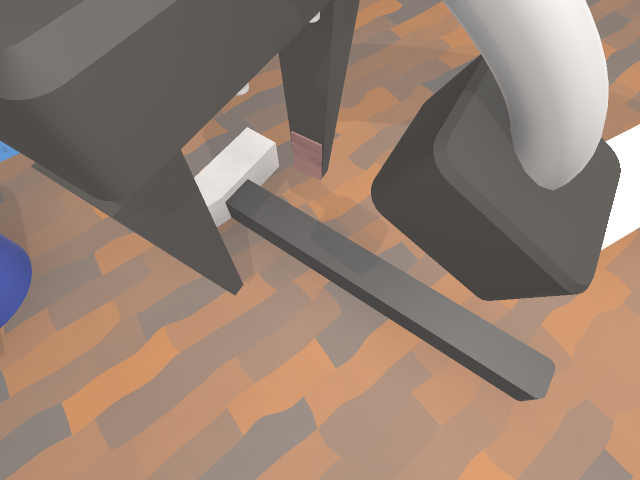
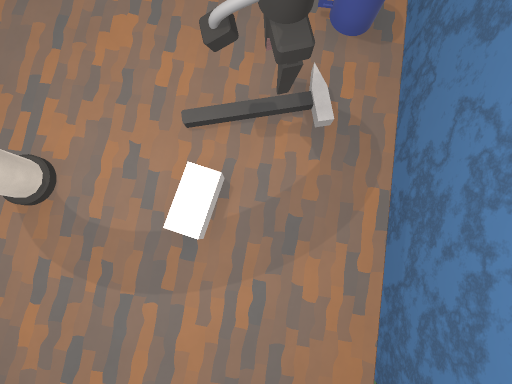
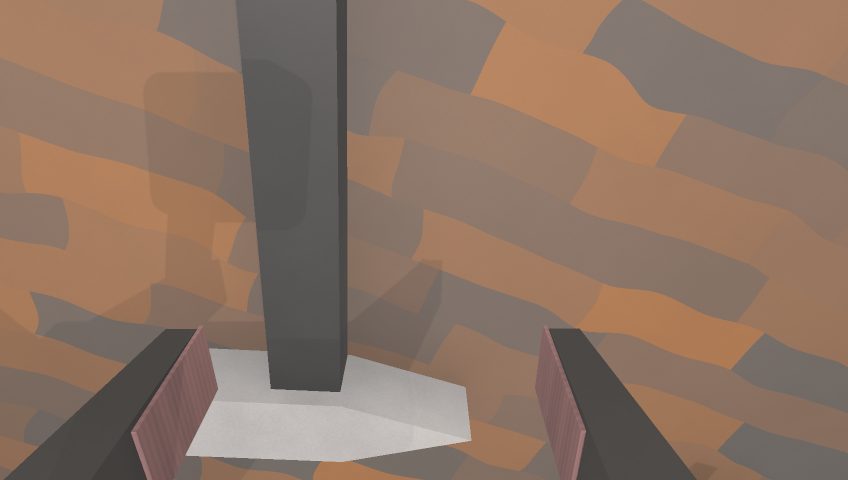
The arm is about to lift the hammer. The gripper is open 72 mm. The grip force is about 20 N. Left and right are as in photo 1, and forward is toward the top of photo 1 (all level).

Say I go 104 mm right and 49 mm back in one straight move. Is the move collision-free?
Yes.
